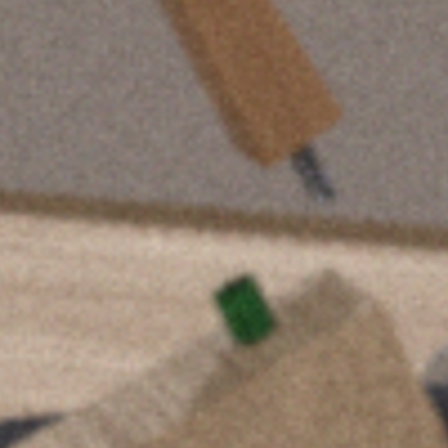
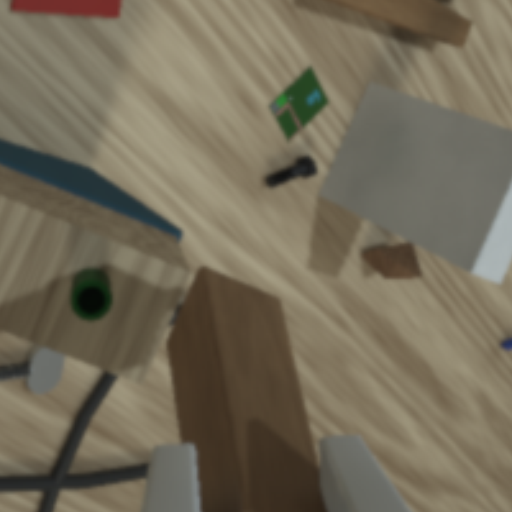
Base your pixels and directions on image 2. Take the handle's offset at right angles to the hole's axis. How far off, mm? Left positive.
-31.1 mm
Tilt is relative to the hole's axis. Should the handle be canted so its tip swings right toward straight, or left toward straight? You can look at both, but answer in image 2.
Left
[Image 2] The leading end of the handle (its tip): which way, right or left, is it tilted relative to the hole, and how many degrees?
Right, 5.1°
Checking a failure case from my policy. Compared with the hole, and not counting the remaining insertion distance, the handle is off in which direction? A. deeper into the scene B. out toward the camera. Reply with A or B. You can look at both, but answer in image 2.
A
